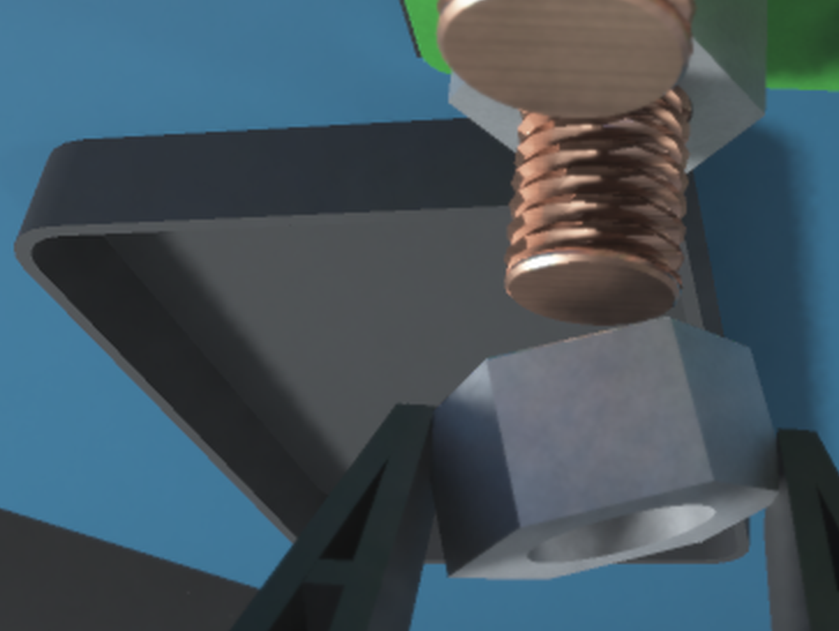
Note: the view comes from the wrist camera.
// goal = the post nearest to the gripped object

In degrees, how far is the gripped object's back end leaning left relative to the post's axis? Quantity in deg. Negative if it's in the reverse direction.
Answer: -16.8
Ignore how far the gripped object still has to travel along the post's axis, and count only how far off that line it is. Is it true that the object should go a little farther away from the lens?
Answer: No
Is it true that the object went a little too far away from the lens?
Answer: Yes
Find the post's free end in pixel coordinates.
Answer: (591, 295)
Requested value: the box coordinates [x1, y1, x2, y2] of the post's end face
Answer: [508, 261, 674, 325]
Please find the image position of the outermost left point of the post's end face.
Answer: (508, 289)
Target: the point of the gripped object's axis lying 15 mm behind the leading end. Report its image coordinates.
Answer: (617, 516)
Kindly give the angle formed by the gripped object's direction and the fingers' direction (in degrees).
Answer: 41.1°
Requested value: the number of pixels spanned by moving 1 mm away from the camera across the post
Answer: 3.5
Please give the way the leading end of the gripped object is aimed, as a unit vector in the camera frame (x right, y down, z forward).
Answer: [-0.23, -0.90, 0.36]
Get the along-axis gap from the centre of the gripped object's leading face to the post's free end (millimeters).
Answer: 8.6 mm
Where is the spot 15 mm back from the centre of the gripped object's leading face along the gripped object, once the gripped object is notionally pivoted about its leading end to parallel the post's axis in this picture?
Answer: (575, 519)
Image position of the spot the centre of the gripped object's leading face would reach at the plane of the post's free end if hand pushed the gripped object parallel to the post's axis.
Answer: (591, 310)
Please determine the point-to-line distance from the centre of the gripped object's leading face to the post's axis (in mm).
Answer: 4.4 mm
